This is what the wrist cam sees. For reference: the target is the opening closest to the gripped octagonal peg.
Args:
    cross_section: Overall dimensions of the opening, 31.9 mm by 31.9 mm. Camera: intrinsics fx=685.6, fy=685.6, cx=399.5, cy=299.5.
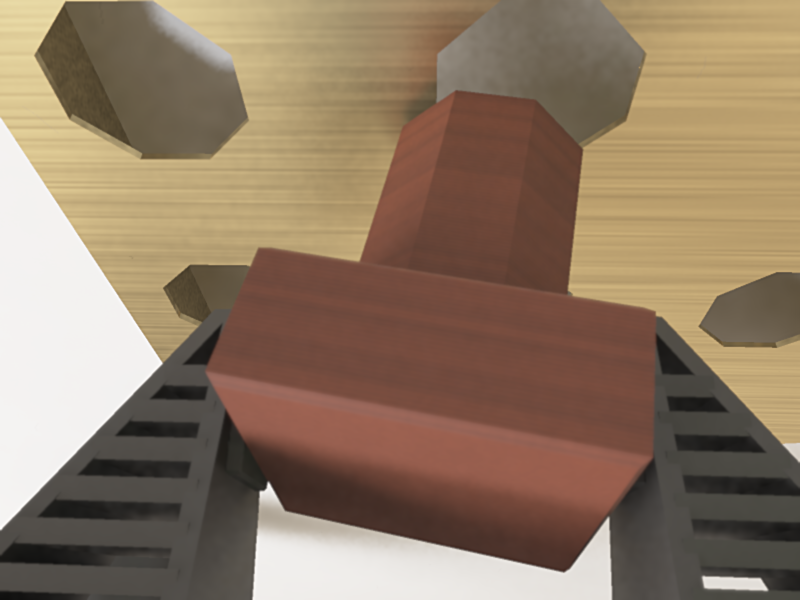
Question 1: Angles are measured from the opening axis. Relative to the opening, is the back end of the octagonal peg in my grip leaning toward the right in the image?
No

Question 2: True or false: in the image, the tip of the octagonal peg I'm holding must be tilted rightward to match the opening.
False

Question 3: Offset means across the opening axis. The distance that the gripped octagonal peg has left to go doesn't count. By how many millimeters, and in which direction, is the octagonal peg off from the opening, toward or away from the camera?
10.7 mm away from the camera

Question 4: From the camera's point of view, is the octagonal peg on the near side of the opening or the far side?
The far side.

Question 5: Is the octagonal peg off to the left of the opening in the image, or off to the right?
It's off to the left.

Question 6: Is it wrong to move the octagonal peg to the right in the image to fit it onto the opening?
No
